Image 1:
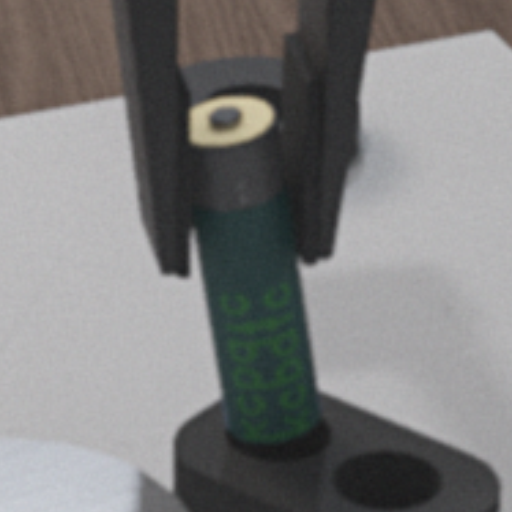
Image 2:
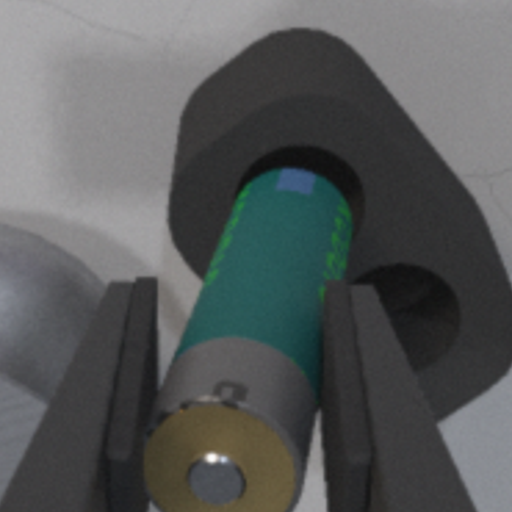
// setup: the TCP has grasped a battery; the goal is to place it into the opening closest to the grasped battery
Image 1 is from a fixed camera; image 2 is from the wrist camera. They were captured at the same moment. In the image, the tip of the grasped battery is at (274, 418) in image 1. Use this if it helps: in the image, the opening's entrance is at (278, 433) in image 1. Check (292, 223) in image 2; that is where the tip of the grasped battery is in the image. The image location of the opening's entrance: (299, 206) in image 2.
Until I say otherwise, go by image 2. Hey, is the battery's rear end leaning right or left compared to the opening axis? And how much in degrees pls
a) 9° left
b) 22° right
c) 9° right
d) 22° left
a
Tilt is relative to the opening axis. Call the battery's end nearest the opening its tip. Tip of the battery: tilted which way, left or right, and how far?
9° to the right
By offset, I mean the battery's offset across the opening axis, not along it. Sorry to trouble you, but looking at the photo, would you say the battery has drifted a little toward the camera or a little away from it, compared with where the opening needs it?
away
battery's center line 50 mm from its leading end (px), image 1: (225, 120)
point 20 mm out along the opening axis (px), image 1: (281, 315)
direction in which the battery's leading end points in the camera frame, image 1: [0.18, 0.80, 0.57]
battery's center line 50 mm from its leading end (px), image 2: (218, 473)
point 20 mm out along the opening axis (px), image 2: (306, 283)
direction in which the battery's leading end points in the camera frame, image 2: [0.15, -0.38, 0.91]
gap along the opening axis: 3 mm
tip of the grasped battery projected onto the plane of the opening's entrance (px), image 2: (291, 212)
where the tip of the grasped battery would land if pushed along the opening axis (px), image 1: (273, 436)
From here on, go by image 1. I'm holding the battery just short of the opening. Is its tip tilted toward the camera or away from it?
Away from the camera.
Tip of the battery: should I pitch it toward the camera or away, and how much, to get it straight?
Toward, 2°
